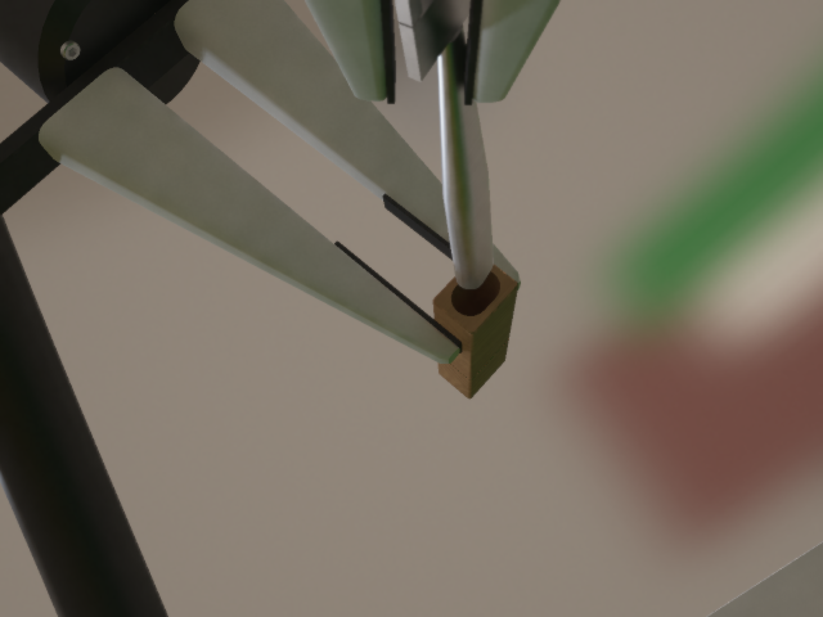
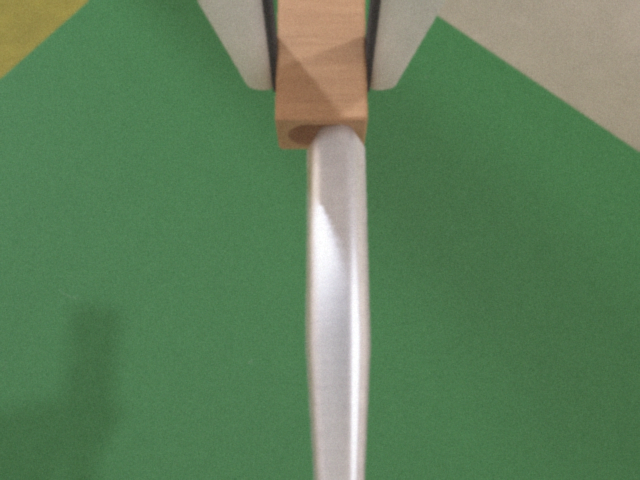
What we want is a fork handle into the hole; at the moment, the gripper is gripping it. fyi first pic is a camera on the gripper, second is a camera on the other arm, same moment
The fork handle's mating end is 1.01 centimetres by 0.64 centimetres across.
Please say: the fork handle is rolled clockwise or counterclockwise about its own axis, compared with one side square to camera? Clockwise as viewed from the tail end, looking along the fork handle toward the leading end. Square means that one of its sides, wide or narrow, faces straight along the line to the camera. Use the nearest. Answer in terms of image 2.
counterclockwise

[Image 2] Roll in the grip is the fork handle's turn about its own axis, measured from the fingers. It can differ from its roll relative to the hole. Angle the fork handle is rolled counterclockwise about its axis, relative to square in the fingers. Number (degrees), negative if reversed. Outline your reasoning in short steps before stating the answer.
Across its leading end, its midline runs from (318, 132) to (352, 129)
Square in the fingers, that would run from (322, 137) to (349, 124)
So it's rolled about 30° clockwise
Answer: -30

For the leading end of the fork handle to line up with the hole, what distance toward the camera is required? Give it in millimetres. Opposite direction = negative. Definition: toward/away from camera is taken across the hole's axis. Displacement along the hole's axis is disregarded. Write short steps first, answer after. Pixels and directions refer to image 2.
Image 2: leading end at (335, 131), hole at (321, 135)
Image 1: leading end at (475, 277), hole at (475, 292)
Let g be the gap along the axis, d the offset away from image 2's camera, and s the offset to the right in image 2
s ≈ 2.6 mm
In image 2 it looks -0.7 mm out along the axis: 0.89 g + 0.45 d - 0.01 s = -0.7
In image 1 it looks -0.2 mm across the axis (right is positive): 0.8 d + 0.61 s = -0.2
Solving: g = 0.4 mm, d = -2.2 mm
Answer: -2.2

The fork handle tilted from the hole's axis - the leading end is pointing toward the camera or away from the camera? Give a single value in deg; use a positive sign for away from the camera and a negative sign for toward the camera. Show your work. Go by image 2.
If it were straight, the fork handle would be seen about 63° from end-on
It's seen about 58° from end-on
Its tail end leans 63 - 58 = 5° toward the camera, so its leading end points away from the camera
Answer: +5

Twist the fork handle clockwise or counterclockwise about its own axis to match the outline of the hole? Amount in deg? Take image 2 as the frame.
clockwise, 11 degrees

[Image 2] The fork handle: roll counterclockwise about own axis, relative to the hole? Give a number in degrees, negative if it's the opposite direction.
+11
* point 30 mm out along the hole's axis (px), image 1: (478, 232)
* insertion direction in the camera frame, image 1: [0.05, 0.35, 0.93]
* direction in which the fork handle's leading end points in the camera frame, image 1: [0.11, 0.40, 0.91]
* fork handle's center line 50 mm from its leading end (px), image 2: (338, 424)
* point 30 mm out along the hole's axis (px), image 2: (321, 299)
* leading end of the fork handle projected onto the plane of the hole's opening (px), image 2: (335, 129)
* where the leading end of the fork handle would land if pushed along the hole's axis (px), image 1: (475, 278)

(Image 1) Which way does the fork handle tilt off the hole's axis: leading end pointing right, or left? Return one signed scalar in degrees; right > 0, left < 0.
+4

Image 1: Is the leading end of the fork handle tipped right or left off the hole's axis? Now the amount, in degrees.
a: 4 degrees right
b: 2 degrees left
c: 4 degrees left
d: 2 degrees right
a

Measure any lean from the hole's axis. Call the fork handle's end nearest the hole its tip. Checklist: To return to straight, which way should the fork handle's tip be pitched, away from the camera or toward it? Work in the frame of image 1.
The tip should be pitched 3° away from the camera.

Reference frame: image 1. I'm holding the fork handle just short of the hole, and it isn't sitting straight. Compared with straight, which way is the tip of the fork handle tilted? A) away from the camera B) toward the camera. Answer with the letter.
B
